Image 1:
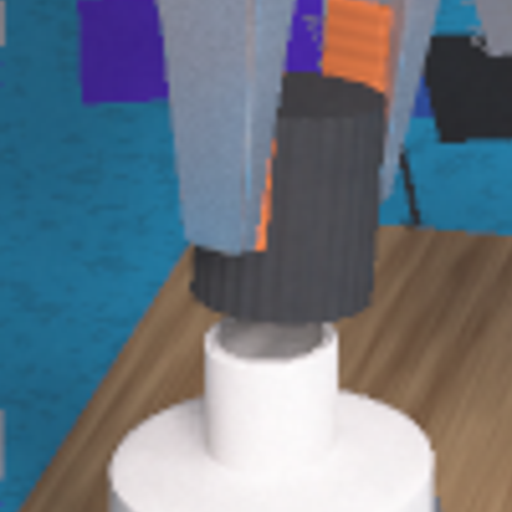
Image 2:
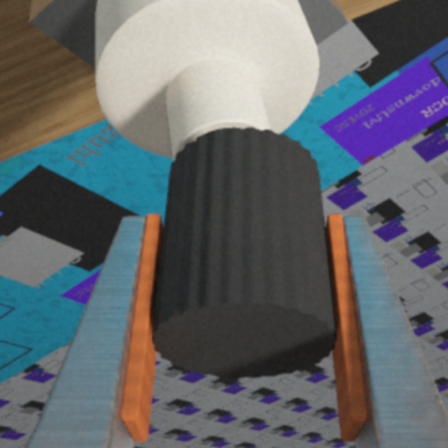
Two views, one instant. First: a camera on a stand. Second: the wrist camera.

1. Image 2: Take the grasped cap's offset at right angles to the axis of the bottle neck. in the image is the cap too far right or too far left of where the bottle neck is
too far right
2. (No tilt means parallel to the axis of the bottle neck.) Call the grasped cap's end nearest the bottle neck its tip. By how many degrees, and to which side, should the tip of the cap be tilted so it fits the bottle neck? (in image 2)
9.9° to the left
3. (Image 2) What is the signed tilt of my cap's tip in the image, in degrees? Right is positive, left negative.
9.9°
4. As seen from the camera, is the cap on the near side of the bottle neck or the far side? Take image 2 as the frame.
near
